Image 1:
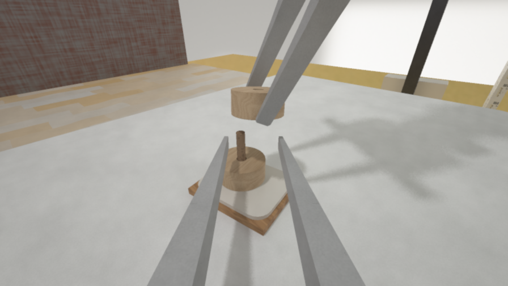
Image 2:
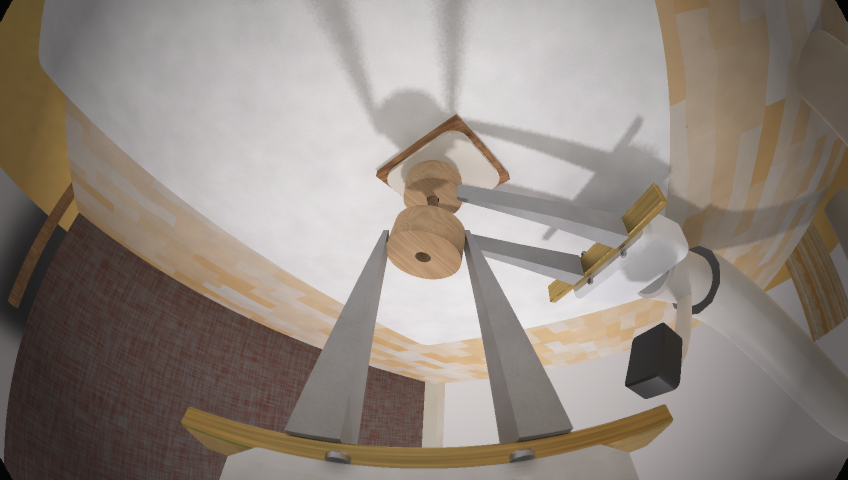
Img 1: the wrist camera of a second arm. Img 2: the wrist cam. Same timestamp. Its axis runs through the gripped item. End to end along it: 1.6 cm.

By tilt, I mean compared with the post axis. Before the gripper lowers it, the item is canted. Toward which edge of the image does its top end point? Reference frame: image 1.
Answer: Right
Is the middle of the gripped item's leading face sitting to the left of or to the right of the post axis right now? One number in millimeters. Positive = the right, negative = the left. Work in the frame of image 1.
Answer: 11.7
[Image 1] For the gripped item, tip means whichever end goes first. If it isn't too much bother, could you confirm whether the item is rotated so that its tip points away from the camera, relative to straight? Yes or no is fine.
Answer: No
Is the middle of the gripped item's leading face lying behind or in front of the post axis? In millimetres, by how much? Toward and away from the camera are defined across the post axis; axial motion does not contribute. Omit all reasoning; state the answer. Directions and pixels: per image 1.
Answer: Behind, 3.4 mm
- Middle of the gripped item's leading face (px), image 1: (257, 114)
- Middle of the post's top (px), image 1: (240, 132)
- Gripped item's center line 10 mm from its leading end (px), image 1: (258, 98)
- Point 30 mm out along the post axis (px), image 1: (238, 88)
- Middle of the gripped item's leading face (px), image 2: (429, 231)
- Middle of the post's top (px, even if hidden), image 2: (431, 228)
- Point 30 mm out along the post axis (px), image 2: (429, 276)
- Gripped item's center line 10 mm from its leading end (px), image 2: (425, 247)
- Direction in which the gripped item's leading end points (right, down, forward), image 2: [0.21, -0.74, 0.63]
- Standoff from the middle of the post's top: 11.7 mm
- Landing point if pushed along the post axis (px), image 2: (430, 213)
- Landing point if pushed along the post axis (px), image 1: (257, 129)
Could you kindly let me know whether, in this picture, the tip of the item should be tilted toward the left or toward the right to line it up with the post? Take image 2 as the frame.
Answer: The tip should be tilted toward the left.
